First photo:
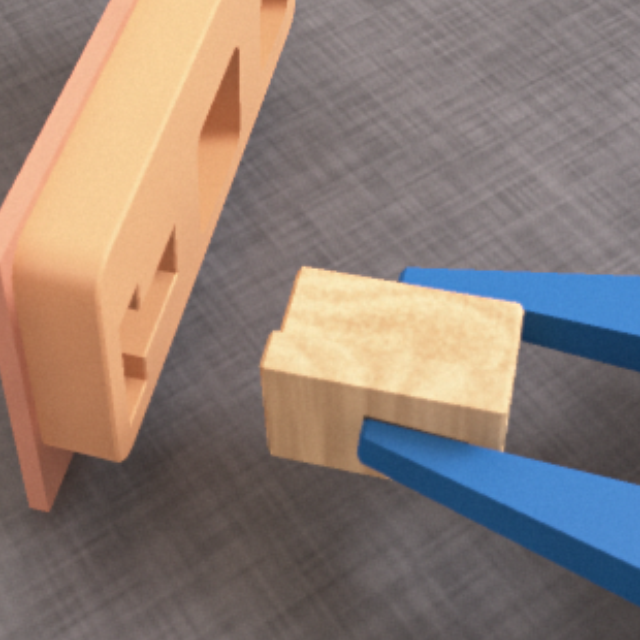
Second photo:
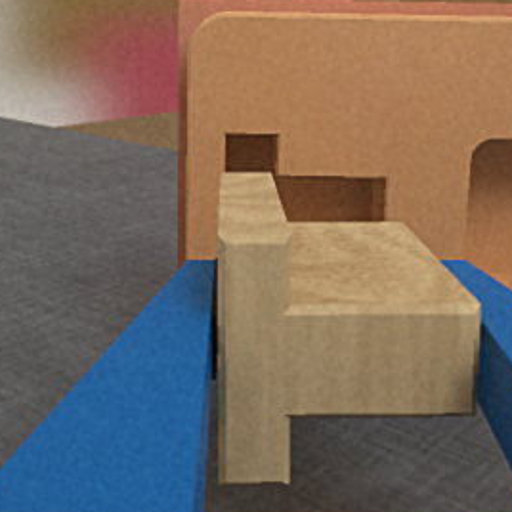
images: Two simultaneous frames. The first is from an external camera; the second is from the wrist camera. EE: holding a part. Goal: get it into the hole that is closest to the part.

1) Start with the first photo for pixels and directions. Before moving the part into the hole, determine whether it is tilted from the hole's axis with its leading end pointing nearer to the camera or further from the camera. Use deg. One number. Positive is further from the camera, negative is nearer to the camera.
2
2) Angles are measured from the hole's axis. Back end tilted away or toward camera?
toward
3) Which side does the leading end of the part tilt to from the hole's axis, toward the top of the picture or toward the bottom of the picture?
down
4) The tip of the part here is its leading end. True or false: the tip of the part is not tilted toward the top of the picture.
True
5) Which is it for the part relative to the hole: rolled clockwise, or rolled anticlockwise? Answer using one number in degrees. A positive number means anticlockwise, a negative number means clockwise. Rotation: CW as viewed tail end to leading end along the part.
1
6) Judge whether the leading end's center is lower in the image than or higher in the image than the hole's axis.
lower
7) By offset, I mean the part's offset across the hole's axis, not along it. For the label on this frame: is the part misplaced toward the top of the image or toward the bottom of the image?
Bottom
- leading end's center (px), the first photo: (281, 346)
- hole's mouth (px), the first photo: (151, 311)
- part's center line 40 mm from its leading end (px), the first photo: (469, 381)
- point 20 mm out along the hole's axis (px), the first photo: (240, 331)
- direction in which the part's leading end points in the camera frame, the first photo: [-0.97, -0.13, 0.22]
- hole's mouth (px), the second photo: (304, 215)
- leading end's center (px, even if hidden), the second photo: (310, 260)
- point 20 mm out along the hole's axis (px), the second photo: (312, 243)
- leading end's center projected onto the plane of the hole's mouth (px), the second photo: (298, 217)
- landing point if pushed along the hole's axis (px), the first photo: (150, 317)
